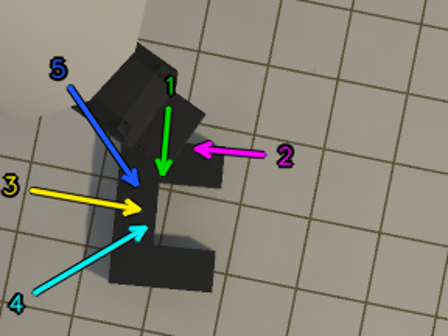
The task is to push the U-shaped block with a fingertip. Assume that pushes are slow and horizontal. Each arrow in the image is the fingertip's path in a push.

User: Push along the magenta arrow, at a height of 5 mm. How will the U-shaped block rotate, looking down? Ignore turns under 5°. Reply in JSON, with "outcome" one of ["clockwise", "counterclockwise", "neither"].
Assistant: {"outcome": "counterclockwise"}
